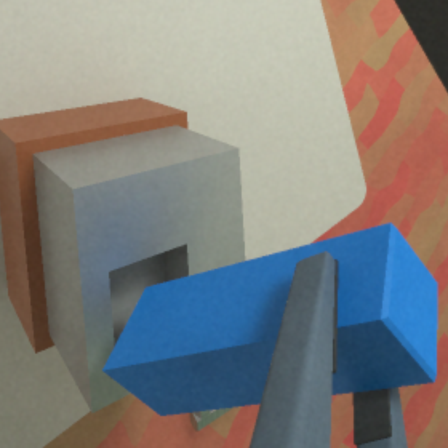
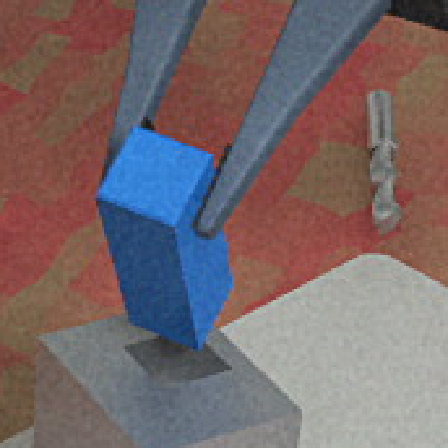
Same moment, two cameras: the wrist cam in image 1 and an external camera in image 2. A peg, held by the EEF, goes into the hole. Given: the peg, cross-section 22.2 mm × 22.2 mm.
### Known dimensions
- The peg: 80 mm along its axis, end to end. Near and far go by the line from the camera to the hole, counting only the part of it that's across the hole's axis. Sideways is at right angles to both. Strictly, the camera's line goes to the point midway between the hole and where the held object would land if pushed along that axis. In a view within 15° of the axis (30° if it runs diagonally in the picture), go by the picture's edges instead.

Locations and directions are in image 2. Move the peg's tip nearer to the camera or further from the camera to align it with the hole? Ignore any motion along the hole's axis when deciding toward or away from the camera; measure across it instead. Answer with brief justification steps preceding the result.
Image 2: tip at (181, 305), hole at (177, 357)
Image 1: tip at (150, 350), hole at (152, 294)
Let g be the gap along the axis, d the offset away from image 2's camera, and s the offset to the right in image 2
s ≈ -0.2 mm
In image 2 it looks 14.9 mm out along the axis: 0.82 g + 0.57 d = 14.9
In image 1 it looks -9.4 mm across the axis (right is positive): -0.91 d - 0.4 s = -9.4
Solving: g = 10.9 mm, d = 10.4 mm
So: Nearer

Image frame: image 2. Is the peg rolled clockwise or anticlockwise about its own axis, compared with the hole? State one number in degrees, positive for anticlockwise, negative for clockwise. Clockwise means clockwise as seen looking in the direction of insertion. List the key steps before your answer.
Across its tip, its midline runs from (149, 293) to (213, 318)
Matched to the hole, that would run from (162, 278) to (199, 332)
So it's rolled about 33° anticlockwise
So: 33

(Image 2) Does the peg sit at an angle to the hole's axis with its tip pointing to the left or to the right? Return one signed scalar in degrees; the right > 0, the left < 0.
7

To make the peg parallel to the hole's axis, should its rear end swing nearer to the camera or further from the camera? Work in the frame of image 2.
Further

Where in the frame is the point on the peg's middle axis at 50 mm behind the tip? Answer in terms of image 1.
(301, 320)

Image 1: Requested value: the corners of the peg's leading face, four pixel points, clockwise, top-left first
(143, 293), (189, 334), (157, 410), (104, 369)

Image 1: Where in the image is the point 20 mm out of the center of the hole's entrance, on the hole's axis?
(182, 325)

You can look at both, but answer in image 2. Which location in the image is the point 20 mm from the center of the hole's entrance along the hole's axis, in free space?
(182, 299)

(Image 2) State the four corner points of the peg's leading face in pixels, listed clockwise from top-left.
(164, 263), (228, 288), (198, 348), (133, 322)

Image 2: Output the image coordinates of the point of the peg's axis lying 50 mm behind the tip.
(164, 226)

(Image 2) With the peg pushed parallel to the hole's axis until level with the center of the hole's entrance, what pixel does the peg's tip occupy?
(178, 337)

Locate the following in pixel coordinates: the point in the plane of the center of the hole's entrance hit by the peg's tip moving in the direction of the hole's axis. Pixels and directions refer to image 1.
(135, 331)

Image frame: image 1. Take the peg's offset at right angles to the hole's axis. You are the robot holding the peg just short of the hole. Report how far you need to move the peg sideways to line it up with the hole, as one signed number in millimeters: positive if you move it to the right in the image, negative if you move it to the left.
+9.2 mm

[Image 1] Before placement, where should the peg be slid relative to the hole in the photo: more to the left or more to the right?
It should be slid more to the right.

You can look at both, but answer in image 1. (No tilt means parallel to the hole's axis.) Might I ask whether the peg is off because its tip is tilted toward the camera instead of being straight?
No

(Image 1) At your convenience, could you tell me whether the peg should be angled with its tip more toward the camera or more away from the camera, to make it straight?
Toward
